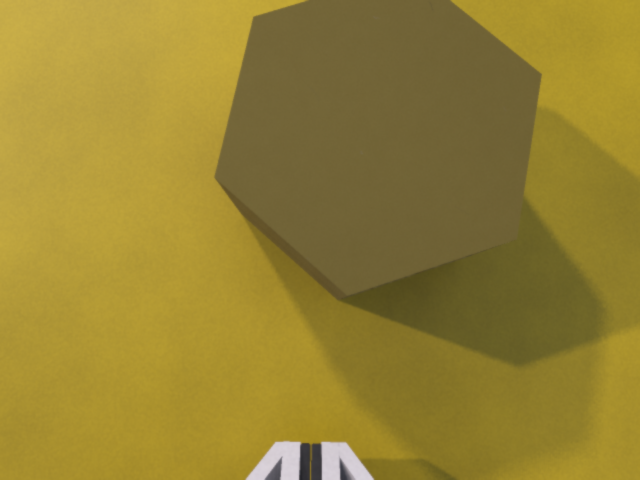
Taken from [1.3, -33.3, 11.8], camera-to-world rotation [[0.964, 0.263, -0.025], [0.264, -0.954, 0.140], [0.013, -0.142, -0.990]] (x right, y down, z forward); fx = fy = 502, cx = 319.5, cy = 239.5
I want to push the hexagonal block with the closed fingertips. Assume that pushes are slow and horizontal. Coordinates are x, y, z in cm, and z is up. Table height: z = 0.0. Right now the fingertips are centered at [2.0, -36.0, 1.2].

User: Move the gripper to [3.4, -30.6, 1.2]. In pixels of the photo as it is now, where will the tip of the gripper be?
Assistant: [438, 216]

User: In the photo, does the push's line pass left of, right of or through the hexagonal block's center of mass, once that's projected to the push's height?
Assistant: Right of it

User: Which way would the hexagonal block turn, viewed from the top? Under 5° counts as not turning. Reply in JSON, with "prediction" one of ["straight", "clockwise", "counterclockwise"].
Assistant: {"prediction": "counterclockwise"}

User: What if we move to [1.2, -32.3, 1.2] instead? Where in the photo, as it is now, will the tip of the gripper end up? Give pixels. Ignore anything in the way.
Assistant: [322, 263]
